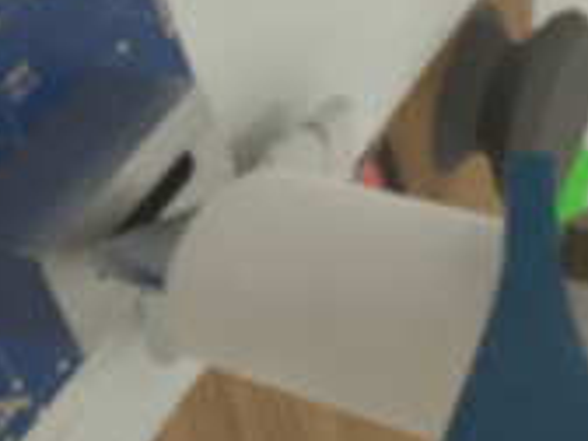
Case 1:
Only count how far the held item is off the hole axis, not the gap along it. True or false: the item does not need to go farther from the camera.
False
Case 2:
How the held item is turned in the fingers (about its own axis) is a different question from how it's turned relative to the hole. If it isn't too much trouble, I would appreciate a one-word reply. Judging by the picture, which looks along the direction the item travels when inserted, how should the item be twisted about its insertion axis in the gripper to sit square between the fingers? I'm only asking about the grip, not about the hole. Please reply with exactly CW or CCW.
CCW
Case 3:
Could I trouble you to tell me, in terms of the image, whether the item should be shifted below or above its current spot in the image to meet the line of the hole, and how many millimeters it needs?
Above, 2 mm
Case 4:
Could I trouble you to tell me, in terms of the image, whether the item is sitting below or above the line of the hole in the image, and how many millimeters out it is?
Below, 2 mm
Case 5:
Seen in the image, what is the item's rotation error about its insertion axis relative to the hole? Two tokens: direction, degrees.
clockwise 27
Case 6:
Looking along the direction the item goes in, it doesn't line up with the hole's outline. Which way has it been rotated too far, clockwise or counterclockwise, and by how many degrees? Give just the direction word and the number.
clockwise 27
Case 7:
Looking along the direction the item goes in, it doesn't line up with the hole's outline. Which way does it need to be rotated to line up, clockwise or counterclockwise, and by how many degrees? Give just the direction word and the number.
counterclockwise 27
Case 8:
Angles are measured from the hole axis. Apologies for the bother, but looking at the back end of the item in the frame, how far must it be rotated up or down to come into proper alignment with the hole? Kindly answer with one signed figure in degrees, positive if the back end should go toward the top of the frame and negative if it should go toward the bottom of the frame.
+2°
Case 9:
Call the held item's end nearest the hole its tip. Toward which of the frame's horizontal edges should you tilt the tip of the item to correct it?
Toward the bottom edge
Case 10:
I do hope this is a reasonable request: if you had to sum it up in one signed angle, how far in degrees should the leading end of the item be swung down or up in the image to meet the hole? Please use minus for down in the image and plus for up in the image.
-2°
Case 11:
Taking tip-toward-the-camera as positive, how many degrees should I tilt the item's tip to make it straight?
6 degrees
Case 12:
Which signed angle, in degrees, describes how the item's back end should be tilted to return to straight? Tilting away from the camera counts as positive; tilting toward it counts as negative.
+6°
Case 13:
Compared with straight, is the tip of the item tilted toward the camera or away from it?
The tip is tilted 6° away from the camera.
